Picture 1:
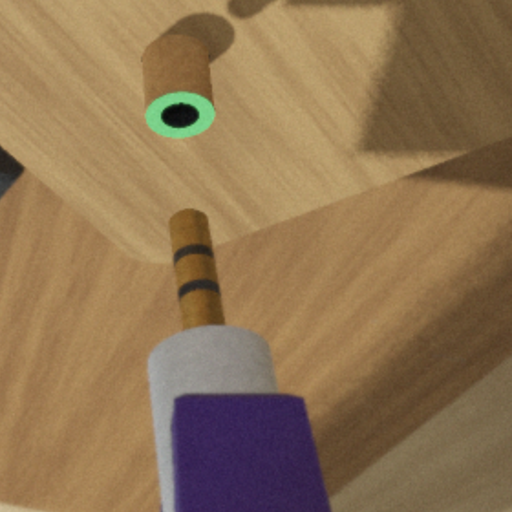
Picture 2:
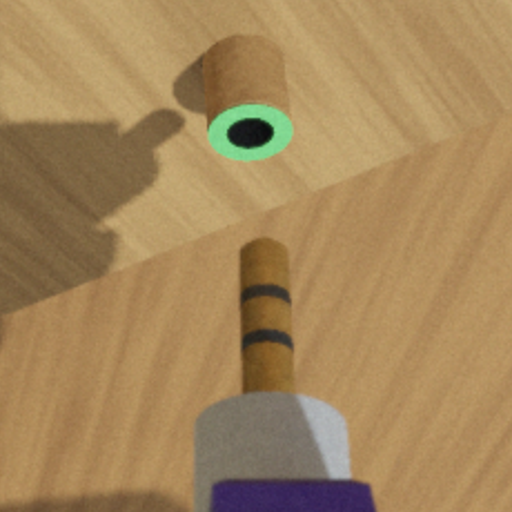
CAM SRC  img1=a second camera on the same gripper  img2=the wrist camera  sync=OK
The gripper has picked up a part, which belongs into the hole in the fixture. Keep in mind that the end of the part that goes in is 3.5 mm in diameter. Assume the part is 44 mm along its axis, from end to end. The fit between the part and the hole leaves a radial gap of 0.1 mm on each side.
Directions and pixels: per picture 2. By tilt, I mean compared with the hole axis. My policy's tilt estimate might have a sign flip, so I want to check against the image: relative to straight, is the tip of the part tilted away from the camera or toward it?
The tip is tilted toward the camera.
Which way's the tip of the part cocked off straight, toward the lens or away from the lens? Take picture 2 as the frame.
Toward
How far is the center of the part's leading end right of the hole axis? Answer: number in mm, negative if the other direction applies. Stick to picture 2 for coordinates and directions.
0
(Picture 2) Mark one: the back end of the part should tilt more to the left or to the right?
right
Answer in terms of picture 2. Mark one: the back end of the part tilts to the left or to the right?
left
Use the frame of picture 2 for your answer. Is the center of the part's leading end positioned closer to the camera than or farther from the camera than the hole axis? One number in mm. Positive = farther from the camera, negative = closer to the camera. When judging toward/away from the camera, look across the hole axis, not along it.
-1
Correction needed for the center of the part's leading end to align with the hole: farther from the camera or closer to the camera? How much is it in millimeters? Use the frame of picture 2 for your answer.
1 mm farther
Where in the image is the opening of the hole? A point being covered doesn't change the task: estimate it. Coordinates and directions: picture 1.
[180, 115]
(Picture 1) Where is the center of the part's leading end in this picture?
[187, 217]
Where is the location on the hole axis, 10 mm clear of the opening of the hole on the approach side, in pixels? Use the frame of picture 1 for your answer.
[187, 200]
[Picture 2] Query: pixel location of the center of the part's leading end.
[263, 247]
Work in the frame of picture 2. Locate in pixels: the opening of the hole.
[250, 133]
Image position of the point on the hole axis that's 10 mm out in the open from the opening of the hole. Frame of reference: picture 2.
[261, 237]
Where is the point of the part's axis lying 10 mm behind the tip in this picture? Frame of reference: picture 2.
[267, 373]
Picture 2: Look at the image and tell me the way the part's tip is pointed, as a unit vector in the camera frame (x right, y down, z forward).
[0.05, -0.73, 0.68]
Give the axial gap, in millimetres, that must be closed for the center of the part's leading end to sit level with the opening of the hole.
11 mm
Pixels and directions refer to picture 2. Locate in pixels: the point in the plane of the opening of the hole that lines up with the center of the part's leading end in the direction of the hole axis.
[250, 128]
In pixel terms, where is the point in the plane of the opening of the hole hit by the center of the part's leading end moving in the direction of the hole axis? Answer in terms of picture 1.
[179, 119]
